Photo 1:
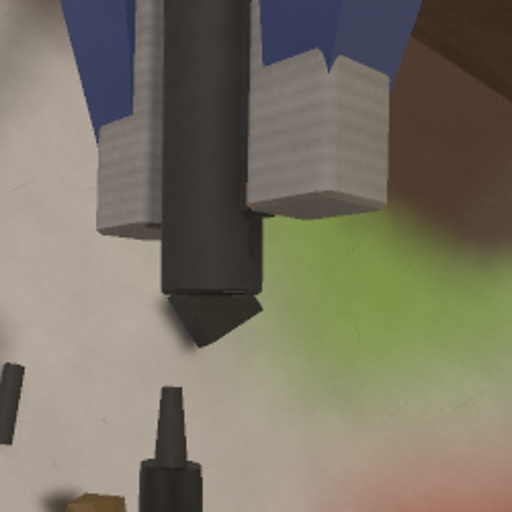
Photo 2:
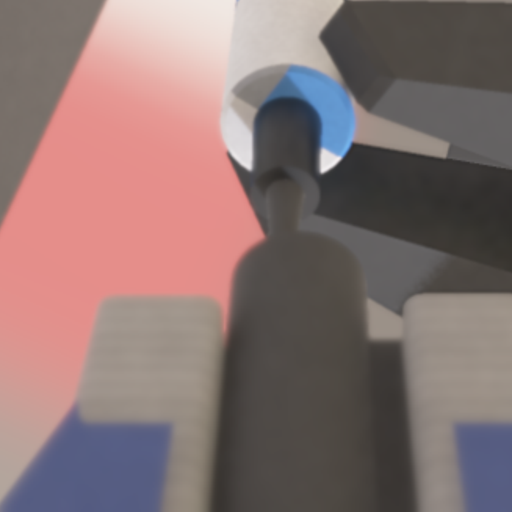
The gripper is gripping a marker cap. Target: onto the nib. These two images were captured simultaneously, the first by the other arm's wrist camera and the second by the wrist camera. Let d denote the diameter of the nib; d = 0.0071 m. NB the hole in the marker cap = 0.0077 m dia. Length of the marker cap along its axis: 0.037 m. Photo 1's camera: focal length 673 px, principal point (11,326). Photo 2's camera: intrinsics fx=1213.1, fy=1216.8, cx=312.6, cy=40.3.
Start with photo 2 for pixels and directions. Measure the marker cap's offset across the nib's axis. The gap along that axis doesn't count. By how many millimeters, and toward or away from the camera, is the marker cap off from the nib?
4 mm toward the camera.
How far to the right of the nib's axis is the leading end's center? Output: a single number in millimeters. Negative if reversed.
1
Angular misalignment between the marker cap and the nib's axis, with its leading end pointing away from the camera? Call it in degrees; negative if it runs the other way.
0
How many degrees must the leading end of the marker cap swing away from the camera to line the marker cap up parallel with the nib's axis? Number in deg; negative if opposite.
0
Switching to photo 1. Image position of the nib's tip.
(171,387)
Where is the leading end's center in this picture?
(210,294)
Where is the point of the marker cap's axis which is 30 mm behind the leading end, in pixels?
(214,13)
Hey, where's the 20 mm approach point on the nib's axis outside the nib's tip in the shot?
(174,197)
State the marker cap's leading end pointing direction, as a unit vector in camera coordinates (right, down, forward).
[-0.01, 1.00, 0.00]
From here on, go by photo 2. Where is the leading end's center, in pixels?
(298,284)
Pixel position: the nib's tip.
(283,249)
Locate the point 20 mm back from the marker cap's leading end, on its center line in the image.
(294,487)
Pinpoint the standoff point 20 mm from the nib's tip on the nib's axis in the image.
(277,420)
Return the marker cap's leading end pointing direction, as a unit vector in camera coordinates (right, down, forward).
[0.00, -0.46, 0.89]
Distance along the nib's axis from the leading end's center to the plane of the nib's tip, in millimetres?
10 mm
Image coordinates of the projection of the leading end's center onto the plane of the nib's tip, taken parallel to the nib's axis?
(299,209)
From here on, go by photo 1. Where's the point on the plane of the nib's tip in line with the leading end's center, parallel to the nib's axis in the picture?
(209,386)
